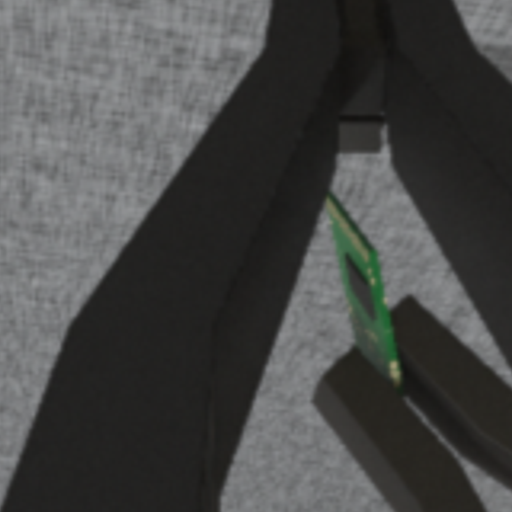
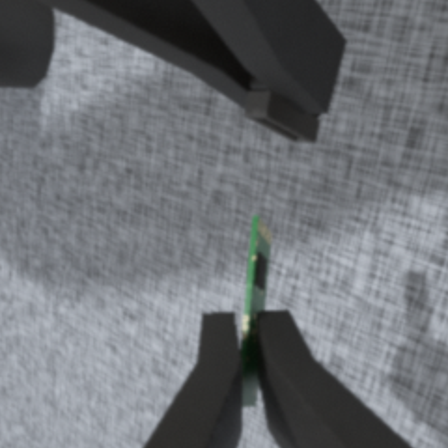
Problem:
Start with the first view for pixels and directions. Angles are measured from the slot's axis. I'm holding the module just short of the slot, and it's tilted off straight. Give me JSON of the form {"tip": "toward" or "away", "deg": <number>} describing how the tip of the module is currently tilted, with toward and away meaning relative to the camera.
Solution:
{"tip": "away", "deg": 3}

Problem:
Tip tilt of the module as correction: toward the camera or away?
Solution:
As correction, the tip should be tilted 3° toward the camera.

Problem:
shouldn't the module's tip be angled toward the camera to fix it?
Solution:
yes

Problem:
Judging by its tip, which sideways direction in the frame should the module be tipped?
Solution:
Right

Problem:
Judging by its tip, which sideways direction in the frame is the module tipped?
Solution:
Left

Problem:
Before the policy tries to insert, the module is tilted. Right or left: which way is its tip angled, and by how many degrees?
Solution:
Left, 11 degrees
